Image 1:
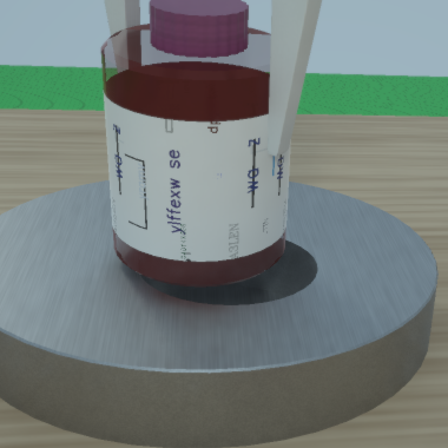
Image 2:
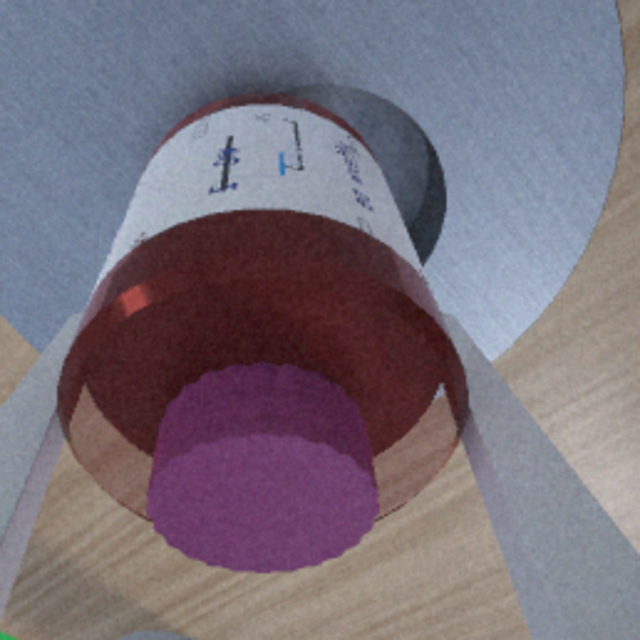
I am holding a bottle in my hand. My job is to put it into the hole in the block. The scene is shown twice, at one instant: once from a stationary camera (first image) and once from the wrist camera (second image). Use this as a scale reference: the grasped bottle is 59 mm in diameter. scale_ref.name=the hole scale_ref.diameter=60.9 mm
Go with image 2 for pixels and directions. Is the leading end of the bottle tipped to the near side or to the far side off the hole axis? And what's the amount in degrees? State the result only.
near side, 3.8°
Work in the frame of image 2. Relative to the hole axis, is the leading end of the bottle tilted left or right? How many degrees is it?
left, 3.4°
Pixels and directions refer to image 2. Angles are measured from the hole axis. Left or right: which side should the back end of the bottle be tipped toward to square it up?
Left
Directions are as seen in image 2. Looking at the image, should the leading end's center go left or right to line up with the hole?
right
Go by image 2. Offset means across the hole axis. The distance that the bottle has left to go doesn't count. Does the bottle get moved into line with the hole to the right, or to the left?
right
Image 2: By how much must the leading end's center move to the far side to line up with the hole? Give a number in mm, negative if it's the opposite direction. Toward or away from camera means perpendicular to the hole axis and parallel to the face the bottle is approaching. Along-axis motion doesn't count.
+0.4
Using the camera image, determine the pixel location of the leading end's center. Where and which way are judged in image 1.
(200, 246)
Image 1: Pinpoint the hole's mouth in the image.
(229, 264)
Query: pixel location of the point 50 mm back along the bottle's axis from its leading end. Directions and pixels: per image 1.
(199, 108)
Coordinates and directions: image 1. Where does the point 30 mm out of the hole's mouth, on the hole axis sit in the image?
(230, 180)
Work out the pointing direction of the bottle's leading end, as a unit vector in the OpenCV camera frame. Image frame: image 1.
[-0.07, 0.86, 0.51]
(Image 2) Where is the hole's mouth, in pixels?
(318, 215)
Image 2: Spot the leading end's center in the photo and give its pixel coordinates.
(262, 215)
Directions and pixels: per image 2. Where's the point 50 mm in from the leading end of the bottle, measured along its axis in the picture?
(262, 348)
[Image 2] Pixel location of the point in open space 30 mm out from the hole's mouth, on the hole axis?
(322, 273)
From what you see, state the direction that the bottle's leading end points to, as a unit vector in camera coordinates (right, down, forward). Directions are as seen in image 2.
[0.00, -0.60, 0.80]
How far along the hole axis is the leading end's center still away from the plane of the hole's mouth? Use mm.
2.5 mm
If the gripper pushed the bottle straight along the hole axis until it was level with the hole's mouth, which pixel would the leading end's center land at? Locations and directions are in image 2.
(263, 211)
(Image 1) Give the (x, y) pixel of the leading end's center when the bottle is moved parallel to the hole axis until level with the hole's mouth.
(200, 252)
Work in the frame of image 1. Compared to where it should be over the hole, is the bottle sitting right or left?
left
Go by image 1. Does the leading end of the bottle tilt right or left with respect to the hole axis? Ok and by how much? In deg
right, 0.1°
